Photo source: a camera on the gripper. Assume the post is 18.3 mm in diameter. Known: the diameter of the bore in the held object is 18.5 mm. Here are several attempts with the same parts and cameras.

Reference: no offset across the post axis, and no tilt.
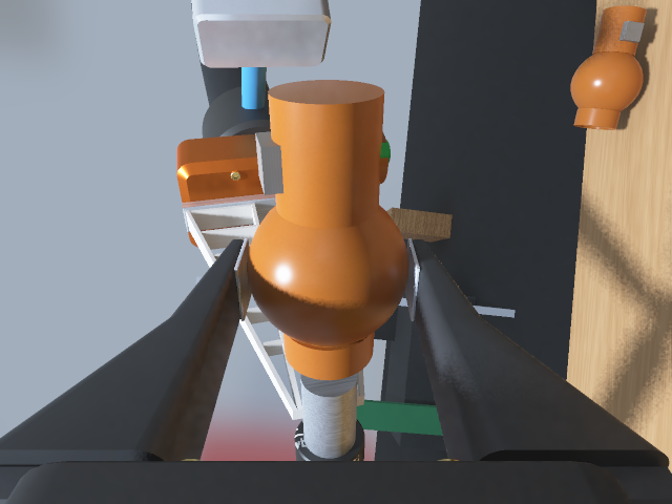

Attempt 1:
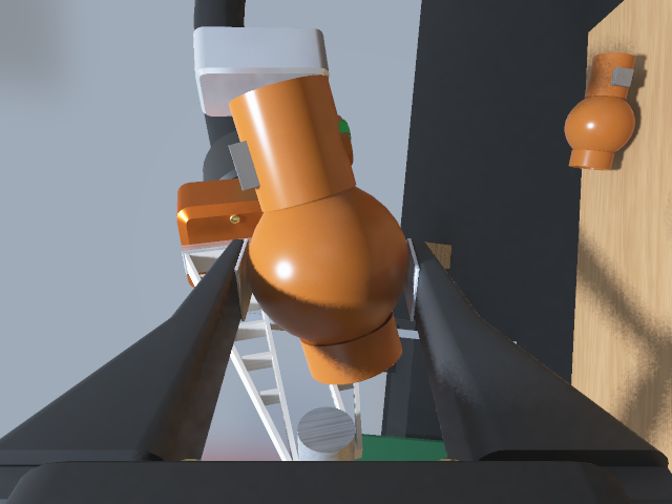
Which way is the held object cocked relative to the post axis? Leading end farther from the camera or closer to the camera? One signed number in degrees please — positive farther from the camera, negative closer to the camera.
-15

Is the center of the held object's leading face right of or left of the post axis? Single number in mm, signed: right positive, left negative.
9.0
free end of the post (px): x=326, y=428
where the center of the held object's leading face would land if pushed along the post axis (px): x=354, y=428
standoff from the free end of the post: 27.7 mm

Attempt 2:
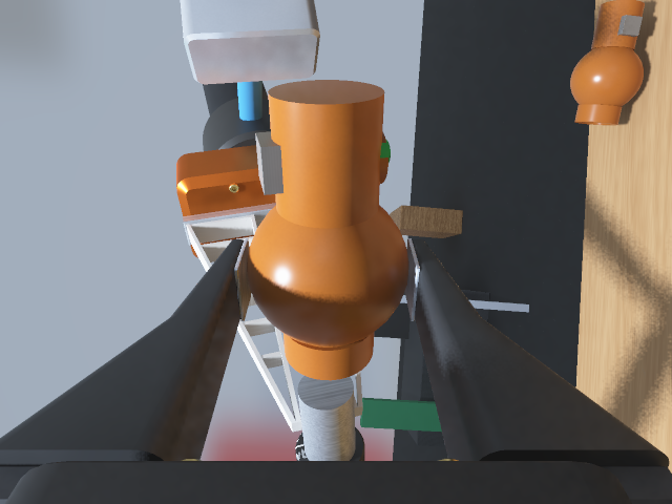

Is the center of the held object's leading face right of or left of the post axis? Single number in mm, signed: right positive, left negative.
1.9

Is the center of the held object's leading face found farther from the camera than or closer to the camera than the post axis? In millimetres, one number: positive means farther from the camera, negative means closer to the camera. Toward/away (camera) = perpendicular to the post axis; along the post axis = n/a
0.6
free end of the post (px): x=325, y=387
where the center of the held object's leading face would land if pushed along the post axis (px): x=331, y=385
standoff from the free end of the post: 16.2 mm

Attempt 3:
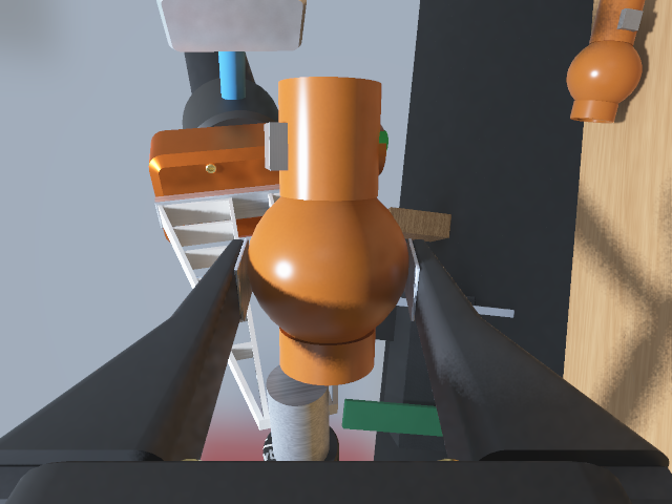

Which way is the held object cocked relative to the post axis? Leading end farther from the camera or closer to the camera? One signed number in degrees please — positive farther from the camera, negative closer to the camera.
-17

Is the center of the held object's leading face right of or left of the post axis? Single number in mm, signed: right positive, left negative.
8.9

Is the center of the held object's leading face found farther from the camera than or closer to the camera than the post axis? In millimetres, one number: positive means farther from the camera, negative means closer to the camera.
1.0
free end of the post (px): x=297, y=381
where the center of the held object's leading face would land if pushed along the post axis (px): x=327, y=377
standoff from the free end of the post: 6.0 mm

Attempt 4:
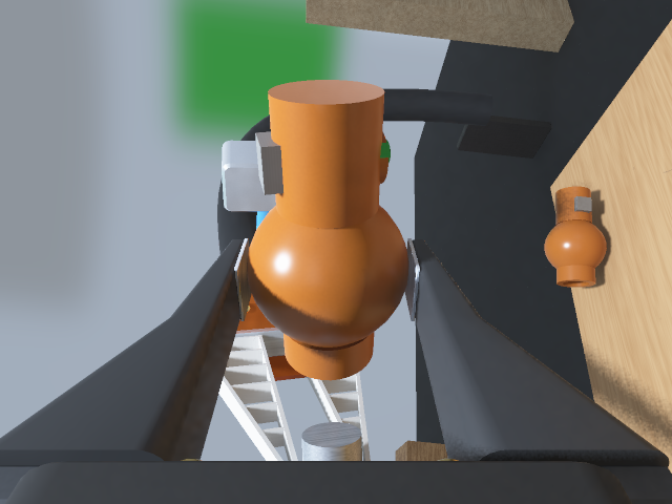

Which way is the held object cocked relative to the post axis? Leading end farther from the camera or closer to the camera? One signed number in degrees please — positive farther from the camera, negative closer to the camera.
29

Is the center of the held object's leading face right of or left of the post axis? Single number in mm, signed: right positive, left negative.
0.2

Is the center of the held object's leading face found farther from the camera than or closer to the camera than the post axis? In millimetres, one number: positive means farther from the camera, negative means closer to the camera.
2.2
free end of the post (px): x=331, y=433
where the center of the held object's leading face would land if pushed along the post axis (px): x=332, y=430
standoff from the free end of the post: 25.9 mm

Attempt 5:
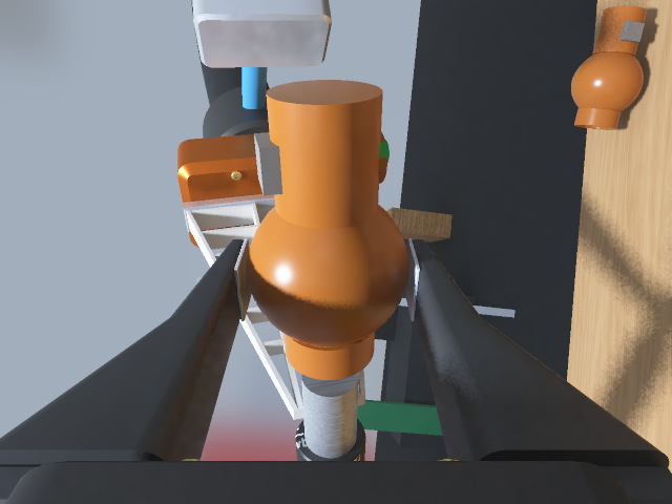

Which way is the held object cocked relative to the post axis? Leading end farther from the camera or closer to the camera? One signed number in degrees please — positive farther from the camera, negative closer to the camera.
0

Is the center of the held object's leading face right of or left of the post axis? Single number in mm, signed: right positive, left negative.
0.0

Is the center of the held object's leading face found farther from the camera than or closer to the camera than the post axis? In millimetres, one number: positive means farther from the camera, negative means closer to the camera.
0.0
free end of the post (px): x=330, y=374
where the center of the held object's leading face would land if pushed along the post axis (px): x=330, y=374
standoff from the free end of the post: 11.5 mm

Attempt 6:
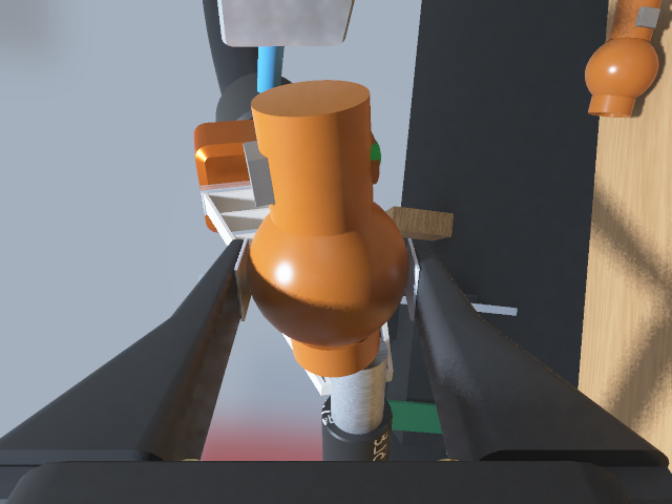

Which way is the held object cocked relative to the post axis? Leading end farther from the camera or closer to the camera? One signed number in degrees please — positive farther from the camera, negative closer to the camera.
4

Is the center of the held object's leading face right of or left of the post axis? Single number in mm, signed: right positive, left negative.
-7.3

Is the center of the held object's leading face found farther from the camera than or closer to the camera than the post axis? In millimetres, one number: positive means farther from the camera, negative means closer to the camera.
-1.3
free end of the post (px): x=359, y=349
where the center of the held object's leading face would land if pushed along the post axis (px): x=336, y=351
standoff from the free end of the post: 3.3 mm

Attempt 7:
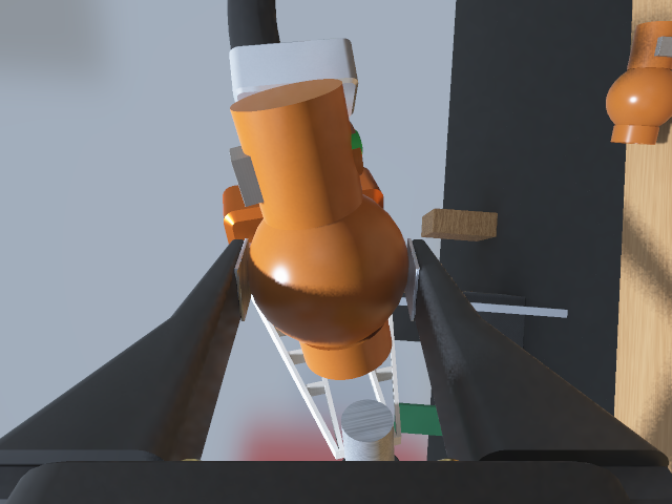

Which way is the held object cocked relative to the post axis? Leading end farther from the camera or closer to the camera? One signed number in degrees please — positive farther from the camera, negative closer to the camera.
-1

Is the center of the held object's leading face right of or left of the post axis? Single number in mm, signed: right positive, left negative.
-4.3

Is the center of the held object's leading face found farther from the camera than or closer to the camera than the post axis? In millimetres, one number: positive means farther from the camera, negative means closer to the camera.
-2.2
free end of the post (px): x=367, y=419
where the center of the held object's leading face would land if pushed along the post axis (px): x=355, y=425
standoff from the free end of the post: 35.9 mm
